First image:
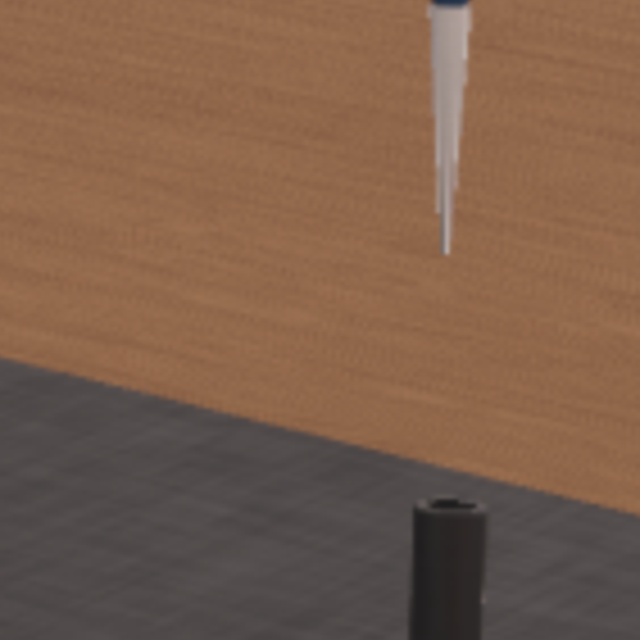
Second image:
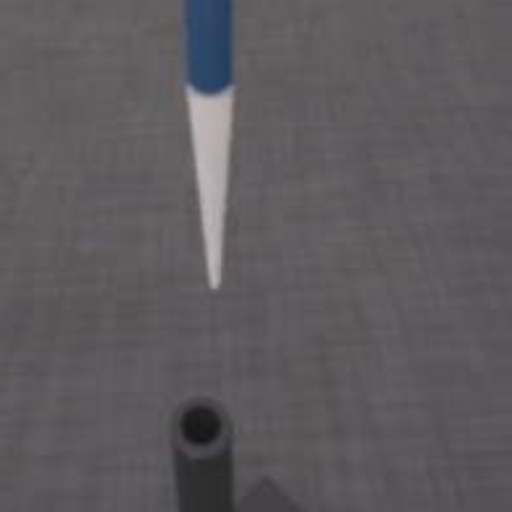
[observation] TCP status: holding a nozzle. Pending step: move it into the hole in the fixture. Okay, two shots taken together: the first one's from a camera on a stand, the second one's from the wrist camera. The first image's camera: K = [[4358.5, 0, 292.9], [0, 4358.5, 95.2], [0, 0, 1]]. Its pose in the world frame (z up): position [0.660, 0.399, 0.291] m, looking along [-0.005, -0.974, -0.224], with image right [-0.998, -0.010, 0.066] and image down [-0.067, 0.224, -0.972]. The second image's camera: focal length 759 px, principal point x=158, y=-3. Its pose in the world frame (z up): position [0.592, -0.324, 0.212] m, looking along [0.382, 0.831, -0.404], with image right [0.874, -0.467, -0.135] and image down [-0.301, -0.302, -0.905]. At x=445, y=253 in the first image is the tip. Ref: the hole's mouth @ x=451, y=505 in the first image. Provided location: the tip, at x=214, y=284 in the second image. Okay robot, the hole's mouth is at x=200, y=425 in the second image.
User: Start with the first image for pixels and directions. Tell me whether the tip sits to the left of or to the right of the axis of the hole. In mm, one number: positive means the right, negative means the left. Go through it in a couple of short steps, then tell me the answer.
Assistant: Tip at x=445, y=253, hole at x=451, y=505
Gap along the axis ≈ 38.3 mm
Pushed straight in, it lands at x=433, y=500
Its miss has a component of 18.8 px to the left
Scale that way ≈ 6.56 px/mm
Offset = 18.8 / 6.56 = 2.9 mm
Answer: -2.9
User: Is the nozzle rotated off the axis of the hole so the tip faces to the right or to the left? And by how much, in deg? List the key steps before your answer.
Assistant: Tip at x=445, y=253
30 mm back along its center line: x=449, y=57
If it were straight, that would be at x=454, y=57
The difference has a component of 5.5 px to the left
At about 6.63 px/mm, that's 5.5 / 6.63 = 0.8 mm
Its rear end leans asin(0.8 / 30) = 2° that way, so its tip points to the right
Answer: 2° right
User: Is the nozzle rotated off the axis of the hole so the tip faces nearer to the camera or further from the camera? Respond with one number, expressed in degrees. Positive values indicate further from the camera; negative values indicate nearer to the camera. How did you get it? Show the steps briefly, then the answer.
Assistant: If it were straight, the nozzle would be seen about 81° from end-on
It's seen about 80° from end-on
Its rear end leans 81 - 80 = 1° nearer to the camera, so its tip points further from the camera
Answer: 1
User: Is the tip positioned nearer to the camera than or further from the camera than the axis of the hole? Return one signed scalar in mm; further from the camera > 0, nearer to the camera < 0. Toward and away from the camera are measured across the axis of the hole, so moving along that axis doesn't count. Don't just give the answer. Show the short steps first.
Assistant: The first image: tip at x=445, y=253, hole at x=451, y=505
The second image: tip at x=214, y=284, hole at x=200, y=425
Let g be the gap along the axis, d the offset away from the first image's camera, and s the offset to the right in the first image
s ≈ -2.9 mm
In the first image it looks 38.0 mm out along the axis: 0.98 g + 0.21 d = 38.0
In the second image it looks 19.4 mm out along the axis: 0.53 g - 0.77 d - 0.37 s = 19.4
Solving: g = 38.2 mm, d = 2.5 mm
Answer: 2.5
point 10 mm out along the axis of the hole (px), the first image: x=454, y=440
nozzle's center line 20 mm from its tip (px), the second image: x=212, y=187
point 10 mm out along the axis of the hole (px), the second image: x=198, y=391
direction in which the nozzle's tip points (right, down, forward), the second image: [0.05, 0.89, 0.45]
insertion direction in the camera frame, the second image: [0.07, 0.88, 0.48]
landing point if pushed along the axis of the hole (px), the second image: x=221, y=429
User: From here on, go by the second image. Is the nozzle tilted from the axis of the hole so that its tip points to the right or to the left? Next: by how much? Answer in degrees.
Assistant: 1° left
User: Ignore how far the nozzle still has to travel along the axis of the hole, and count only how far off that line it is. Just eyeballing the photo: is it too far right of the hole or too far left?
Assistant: It's too far right.
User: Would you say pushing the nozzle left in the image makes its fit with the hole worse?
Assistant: No
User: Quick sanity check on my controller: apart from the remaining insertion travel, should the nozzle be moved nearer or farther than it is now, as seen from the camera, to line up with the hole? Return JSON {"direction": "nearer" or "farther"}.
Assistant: {"direction": "farther"}
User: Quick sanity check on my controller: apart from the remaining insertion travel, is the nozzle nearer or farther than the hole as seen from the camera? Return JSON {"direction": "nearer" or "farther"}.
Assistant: {"direction": "nearer"}
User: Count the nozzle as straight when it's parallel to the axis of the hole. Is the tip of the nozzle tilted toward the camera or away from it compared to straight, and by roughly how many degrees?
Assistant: Toward the camera, 2°
